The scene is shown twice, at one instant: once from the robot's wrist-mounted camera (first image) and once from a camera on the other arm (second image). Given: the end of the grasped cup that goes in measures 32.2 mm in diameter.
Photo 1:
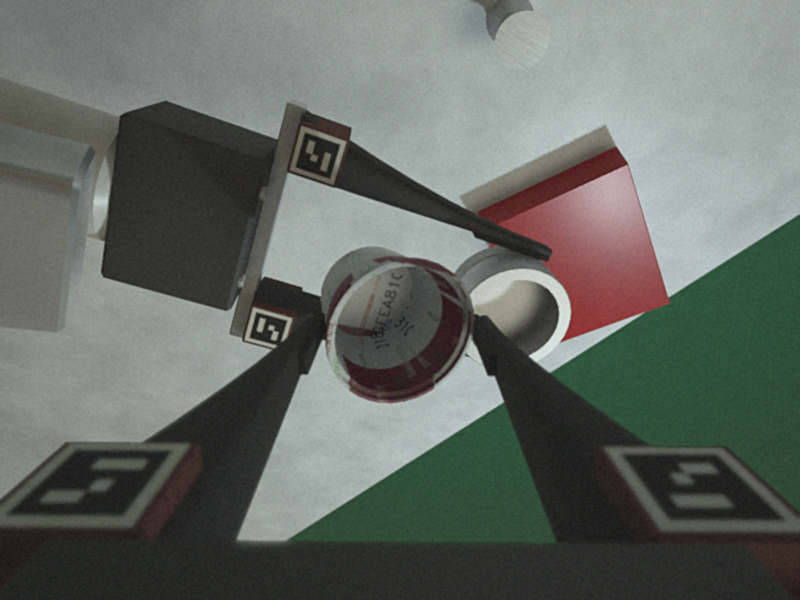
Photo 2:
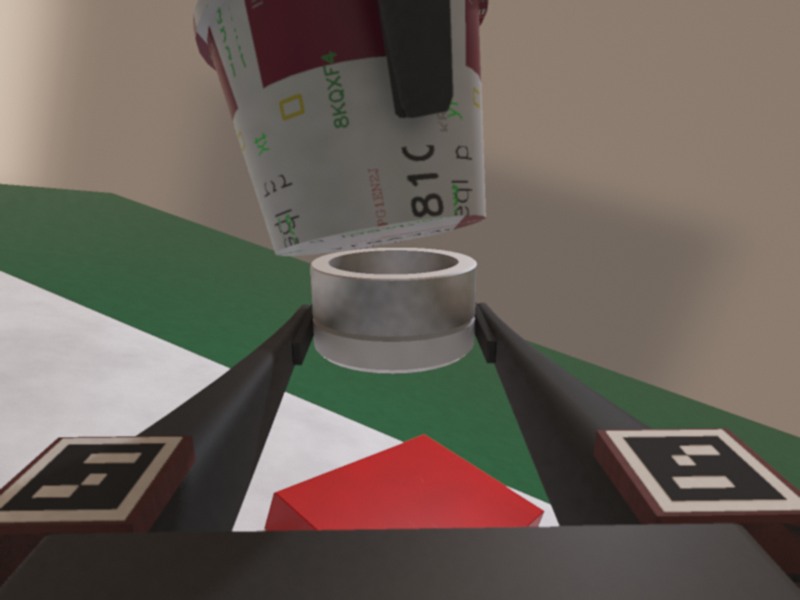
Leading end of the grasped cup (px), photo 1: (368, 293)
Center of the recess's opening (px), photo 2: (393, 260)
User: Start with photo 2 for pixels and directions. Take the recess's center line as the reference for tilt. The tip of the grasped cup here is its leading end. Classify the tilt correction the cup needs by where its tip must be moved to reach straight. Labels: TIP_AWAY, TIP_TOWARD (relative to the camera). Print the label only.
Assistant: TIP_AWAY
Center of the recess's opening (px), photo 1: (514, 321)
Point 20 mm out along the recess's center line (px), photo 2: (392, 185)
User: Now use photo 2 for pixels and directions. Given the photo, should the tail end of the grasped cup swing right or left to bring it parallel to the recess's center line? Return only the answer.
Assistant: Right
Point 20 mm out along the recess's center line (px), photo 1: (530, 350)
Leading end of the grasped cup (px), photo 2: (381, 237)
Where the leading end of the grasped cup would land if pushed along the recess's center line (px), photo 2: (382, 330)
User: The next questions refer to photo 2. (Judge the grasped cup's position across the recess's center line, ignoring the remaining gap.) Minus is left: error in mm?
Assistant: -2.4 mm
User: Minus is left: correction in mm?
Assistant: 2.4 mm
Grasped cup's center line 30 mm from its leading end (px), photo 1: (401, 331)
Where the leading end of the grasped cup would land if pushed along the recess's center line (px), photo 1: (367, 274)
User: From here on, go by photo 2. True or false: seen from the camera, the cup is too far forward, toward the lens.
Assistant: True
